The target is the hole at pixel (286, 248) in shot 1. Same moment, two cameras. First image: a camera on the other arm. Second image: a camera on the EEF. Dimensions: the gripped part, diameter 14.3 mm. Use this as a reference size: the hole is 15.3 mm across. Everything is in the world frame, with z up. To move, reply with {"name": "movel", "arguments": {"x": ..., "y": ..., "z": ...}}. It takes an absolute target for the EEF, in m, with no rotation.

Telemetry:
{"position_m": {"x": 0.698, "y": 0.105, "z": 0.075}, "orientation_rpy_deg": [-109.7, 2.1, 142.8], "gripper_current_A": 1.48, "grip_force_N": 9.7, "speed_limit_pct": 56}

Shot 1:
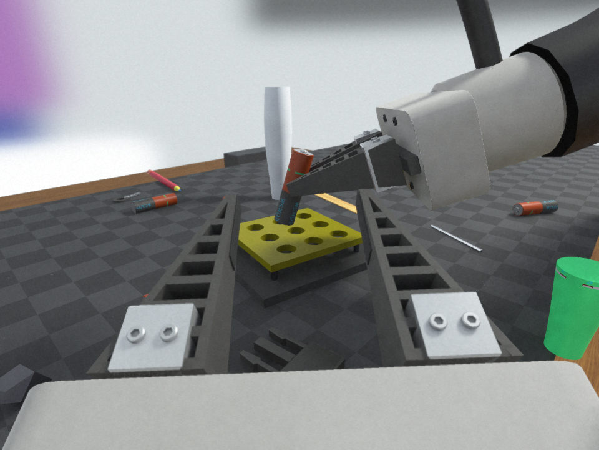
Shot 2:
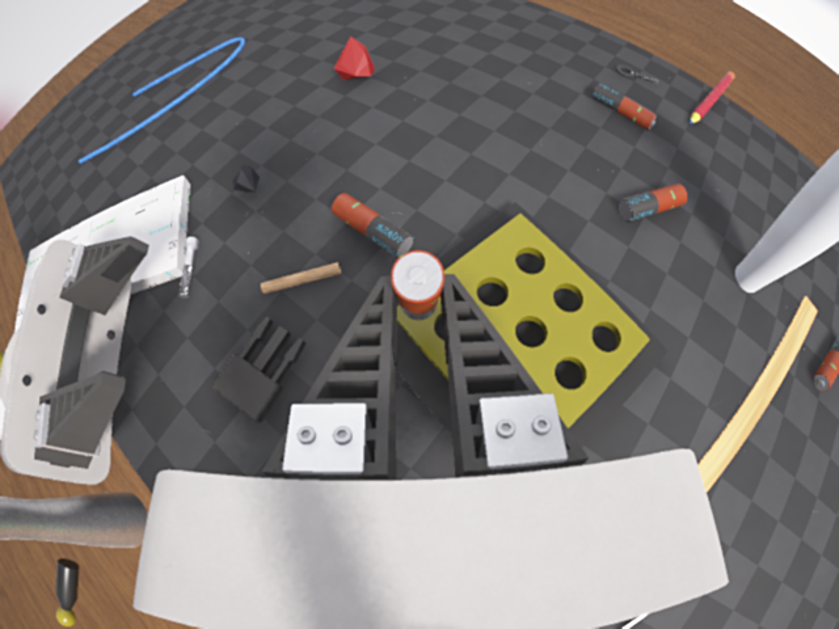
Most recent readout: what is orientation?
[-109.7, 2.1, 142.8]
